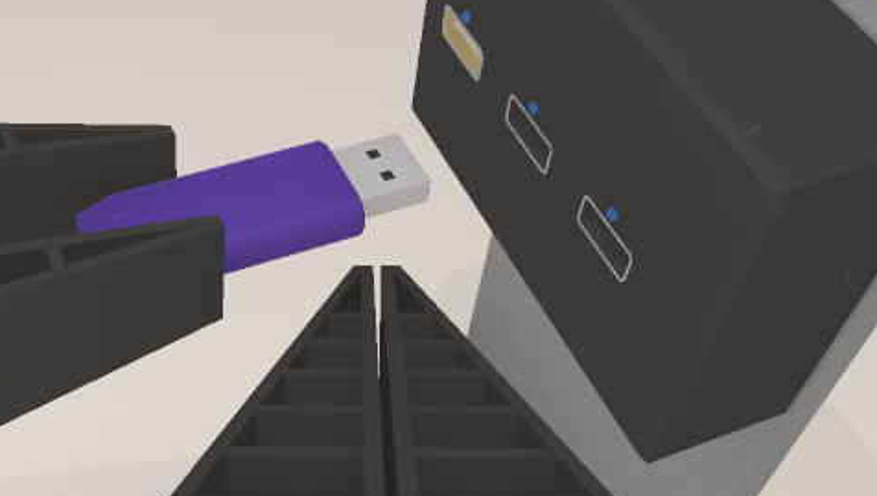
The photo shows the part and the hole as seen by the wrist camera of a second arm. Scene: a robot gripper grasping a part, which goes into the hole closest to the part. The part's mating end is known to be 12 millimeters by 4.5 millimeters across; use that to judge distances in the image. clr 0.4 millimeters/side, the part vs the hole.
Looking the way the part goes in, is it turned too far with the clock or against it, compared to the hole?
Against it

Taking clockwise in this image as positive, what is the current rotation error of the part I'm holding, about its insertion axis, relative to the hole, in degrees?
-4.6°

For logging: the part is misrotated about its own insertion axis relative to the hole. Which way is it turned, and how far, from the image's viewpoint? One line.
counterclockwise 4.6 degrees
